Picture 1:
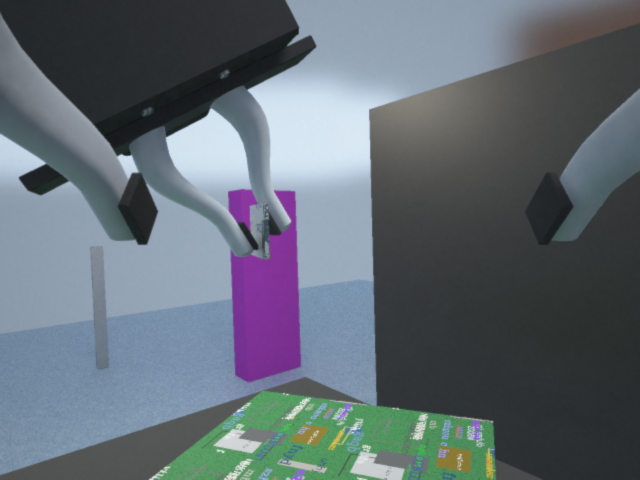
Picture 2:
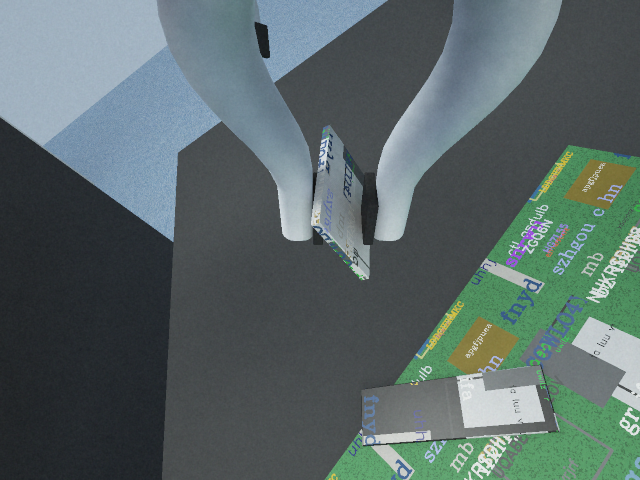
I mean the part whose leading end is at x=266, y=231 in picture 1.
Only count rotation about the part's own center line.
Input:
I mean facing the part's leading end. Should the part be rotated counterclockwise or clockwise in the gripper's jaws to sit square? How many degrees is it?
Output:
counterclockwise, 31°
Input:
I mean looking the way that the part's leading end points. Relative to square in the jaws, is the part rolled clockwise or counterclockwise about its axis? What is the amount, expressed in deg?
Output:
counterclockwise, 31°
